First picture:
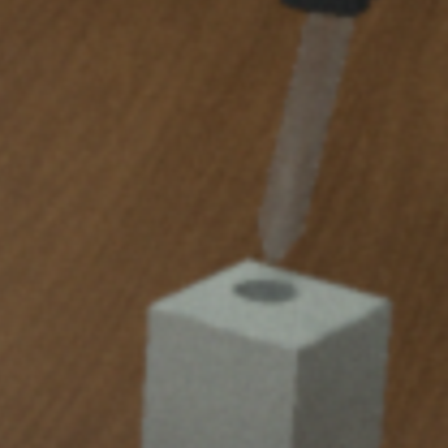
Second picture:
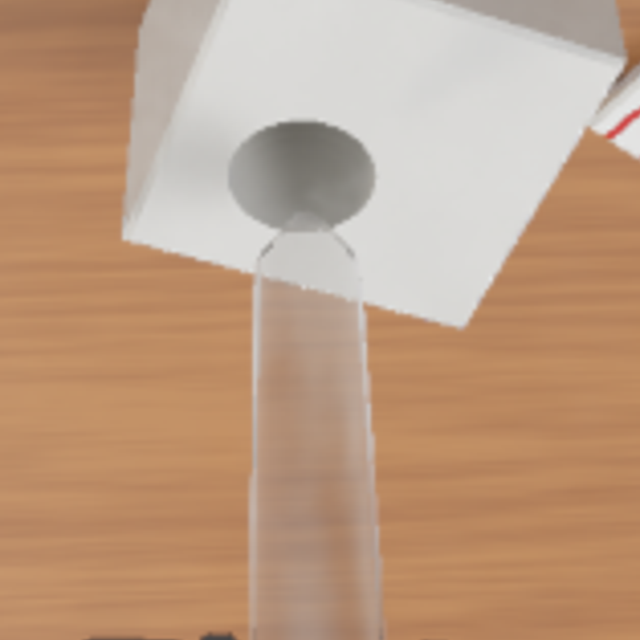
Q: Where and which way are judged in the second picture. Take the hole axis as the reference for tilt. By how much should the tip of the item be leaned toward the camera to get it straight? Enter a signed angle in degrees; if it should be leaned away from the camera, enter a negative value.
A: 9°
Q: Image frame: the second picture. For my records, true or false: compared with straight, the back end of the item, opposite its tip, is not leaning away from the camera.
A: True
